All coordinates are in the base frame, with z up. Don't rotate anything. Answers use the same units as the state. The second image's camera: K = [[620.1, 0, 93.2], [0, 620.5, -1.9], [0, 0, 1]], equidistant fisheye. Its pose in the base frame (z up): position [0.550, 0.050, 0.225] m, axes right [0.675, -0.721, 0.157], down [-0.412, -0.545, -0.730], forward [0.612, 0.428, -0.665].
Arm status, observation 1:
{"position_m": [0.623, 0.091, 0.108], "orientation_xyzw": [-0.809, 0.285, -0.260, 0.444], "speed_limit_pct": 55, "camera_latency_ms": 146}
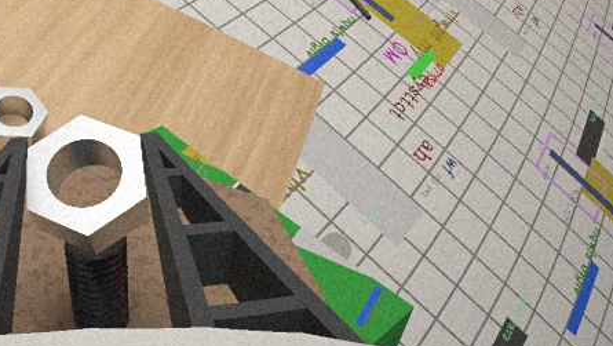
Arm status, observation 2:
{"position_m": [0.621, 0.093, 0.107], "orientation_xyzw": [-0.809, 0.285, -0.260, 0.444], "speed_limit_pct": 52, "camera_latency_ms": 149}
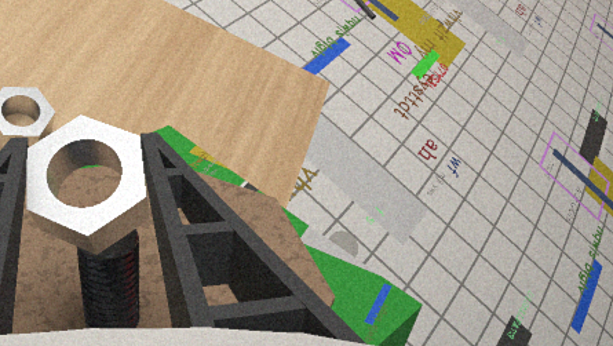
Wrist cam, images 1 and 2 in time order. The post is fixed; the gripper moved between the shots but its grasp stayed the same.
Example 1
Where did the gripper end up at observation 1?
[0.623, 0.091, 0.108]
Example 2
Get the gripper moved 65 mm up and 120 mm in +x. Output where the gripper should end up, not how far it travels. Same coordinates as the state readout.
[0.741, 0.093, 0.172]
